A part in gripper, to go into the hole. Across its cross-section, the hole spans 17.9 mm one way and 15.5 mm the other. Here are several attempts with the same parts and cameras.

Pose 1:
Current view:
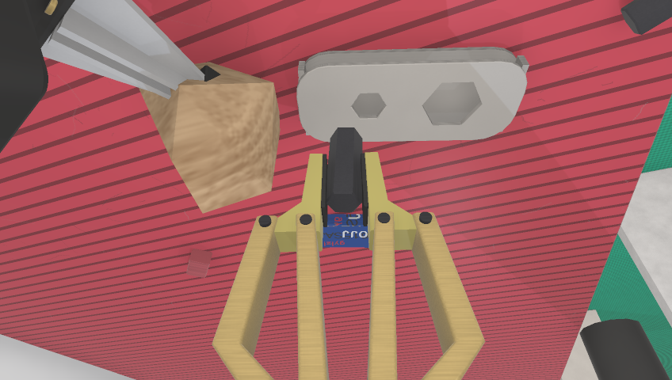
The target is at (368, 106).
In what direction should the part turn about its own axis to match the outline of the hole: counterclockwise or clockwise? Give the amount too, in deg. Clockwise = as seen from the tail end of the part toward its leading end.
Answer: 0°
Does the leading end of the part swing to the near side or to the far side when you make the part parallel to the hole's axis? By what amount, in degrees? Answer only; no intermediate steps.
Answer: 0°
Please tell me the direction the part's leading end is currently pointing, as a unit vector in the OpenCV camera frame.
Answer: [0.05, -0.76, 0.65]

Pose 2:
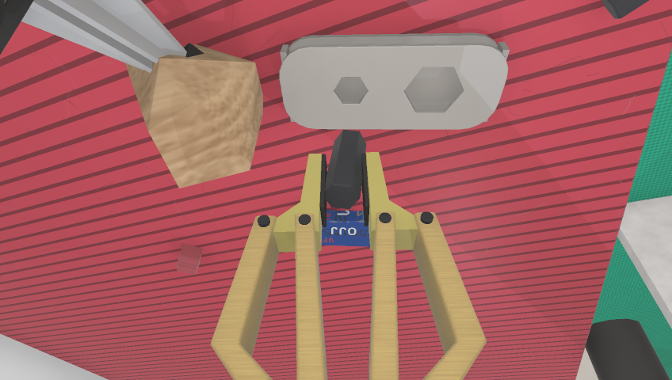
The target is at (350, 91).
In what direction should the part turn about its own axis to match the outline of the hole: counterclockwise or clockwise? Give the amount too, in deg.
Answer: 4° counterclockwise
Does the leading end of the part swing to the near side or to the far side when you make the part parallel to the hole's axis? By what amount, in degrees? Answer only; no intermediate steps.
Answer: 5° to the near side
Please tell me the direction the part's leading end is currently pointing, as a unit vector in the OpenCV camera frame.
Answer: [0.13, -0.66, 0.74]

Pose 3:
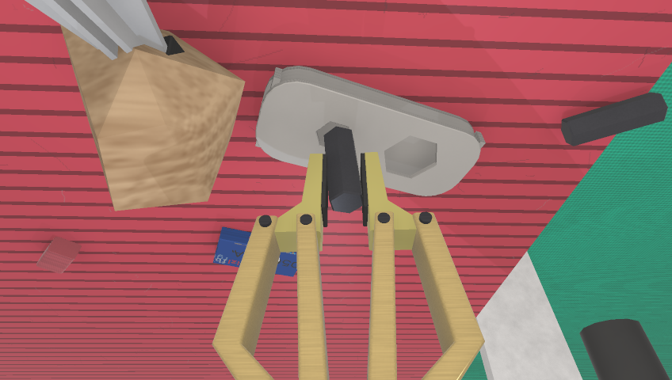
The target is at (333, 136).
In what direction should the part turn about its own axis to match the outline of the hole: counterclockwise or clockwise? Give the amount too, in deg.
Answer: 2° clockwise
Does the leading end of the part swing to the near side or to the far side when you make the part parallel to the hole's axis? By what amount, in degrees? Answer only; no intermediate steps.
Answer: 2° to the far side
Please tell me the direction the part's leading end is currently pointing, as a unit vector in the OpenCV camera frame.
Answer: [-0.07, -0.76, 0.65]

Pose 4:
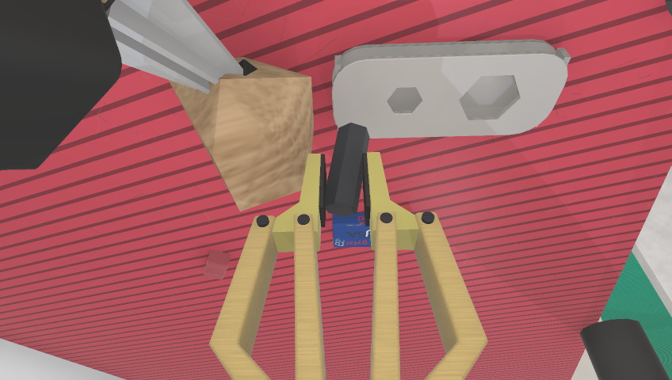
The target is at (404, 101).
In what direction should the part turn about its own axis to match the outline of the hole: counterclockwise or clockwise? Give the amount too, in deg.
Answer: 18° counterclockwise
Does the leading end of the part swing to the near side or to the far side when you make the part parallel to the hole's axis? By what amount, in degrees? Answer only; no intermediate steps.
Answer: 13° to the far side
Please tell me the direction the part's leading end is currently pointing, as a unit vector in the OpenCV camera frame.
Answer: [0.18, -0.89, 0.42]

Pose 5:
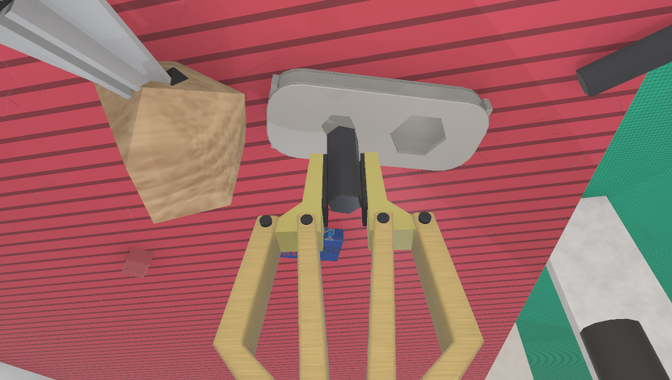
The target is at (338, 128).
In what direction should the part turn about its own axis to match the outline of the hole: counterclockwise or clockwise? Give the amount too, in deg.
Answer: 8° counterclockwise
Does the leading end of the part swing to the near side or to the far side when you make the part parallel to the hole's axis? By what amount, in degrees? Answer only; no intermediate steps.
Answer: 1° to the far side
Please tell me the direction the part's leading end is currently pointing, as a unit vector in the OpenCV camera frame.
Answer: [-0.02, -0.78, 0.63]

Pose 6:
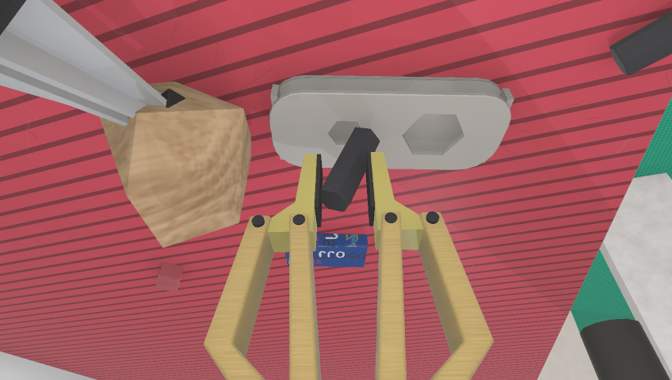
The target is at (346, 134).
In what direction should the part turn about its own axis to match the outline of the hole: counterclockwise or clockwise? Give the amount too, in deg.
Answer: 12° clockwise
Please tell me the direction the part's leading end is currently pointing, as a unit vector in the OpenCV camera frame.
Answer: [0.38, -0.72, 0.58]

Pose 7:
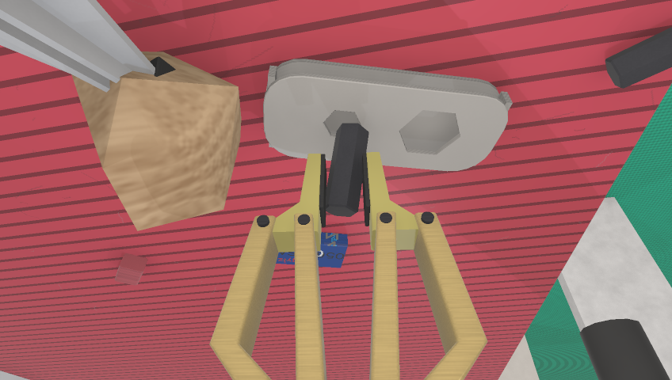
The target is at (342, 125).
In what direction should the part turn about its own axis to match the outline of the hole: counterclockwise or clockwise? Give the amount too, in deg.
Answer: 17° clockwise
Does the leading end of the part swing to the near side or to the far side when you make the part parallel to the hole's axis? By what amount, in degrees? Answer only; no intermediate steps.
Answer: 17° to the far side
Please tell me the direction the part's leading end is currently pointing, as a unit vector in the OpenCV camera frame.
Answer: [0.15, -0.91, 0.38]

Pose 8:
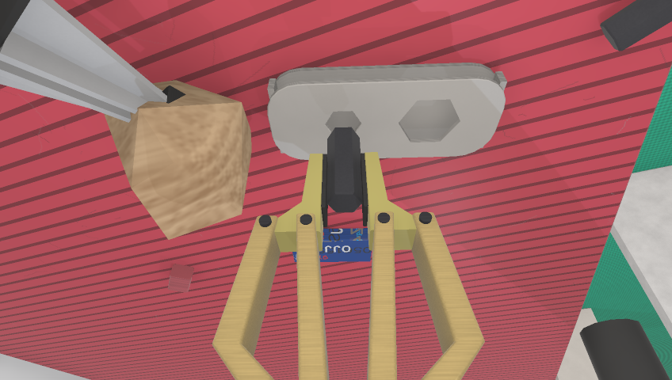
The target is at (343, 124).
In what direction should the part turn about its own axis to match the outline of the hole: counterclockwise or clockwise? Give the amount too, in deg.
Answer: 0°
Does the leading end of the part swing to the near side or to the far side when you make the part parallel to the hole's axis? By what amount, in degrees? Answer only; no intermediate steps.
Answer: 0°
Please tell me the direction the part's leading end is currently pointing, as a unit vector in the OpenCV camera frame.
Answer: [0.00, -0.76, 0.65]
